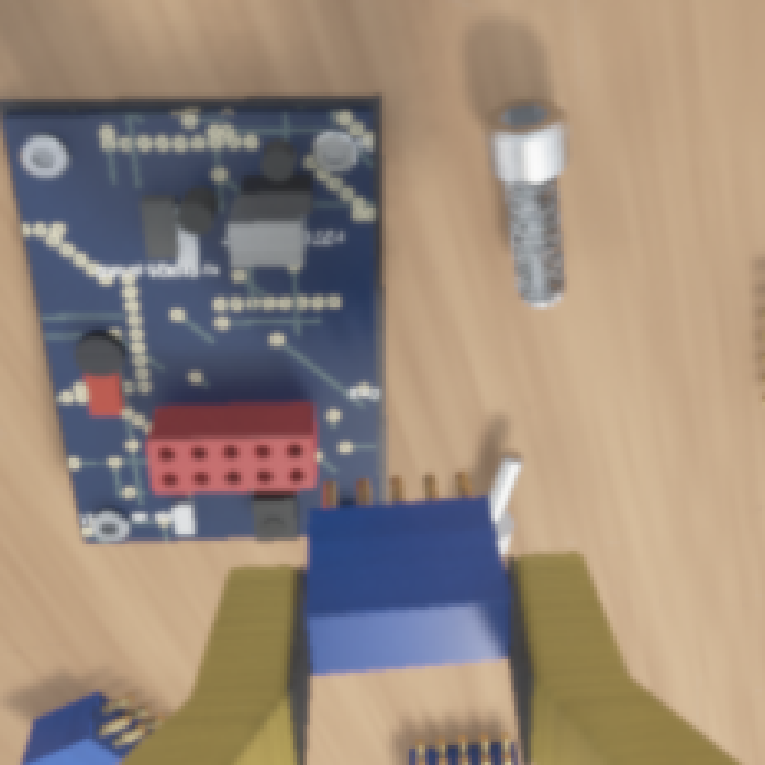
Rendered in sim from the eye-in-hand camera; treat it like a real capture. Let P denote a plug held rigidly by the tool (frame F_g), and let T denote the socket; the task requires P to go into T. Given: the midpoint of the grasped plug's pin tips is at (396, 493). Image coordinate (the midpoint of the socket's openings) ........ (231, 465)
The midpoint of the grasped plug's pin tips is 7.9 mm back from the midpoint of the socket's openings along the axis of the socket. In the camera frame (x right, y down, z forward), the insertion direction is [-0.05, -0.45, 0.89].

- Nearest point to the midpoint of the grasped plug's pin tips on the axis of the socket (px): (225, 499)
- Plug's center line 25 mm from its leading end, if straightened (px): (402, 622)
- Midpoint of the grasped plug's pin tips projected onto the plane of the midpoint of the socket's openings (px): (395, 459)
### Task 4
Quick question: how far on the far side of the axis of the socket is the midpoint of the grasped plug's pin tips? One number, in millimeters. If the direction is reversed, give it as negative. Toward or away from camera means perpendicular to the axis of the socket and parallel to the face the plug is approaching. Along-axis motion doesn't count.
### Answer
-2.7
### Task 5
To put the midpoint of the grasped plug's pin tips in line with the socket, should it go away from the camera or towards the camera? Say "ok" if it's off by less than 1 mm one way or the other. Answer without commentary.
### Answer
Away
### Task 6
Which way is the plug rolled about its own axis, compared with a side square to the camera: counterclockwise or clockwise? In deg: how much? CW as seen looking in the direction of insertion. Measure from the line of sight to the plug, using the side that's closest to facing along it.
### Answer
Clockwise, 2°
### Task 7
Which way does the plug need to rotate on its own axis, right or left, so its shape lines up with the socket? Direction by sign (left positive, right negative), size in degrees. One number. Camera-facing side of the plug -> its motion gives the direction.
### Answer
-2
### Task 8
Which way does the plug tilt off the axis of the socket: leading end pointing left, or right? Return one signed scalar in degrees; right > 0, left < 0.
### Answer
-2
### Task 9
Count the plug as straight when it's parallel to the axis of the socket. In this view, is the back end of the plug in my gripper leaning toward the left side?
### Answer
No
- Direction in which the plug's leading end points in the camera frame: [-0.08, -0.45, 0.89]
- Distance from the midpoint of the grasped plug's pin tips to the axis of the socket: 26.3 mm
